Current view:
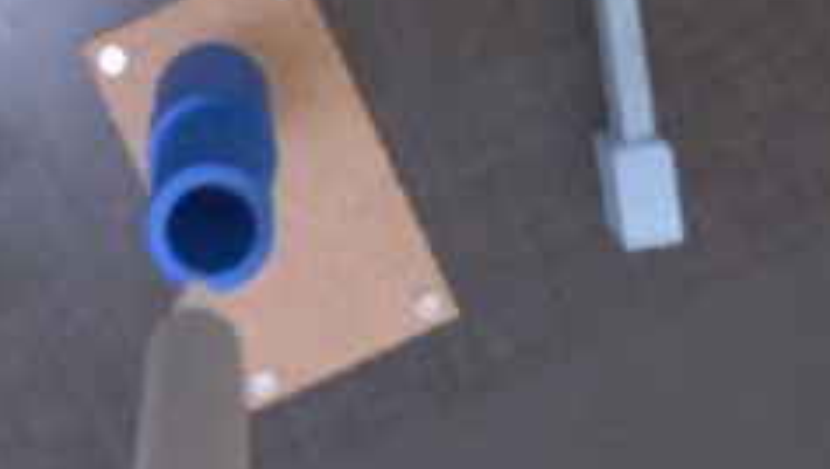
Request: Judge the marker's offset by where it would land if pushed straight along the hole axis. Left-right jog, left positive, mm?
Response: -1.9 mm
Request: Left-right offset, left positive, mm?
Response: 1.9 mm
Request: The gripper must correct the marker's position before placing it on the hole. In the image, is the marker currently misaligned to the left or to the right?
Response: To the left
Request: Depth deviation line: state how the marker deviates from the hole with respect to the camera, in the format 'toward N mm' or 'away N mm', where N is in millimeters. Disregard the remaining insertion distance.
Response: away 3.6 mm
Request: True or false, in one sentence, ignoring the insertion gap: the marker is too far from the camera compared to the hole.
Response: True, it is too far from the camera.
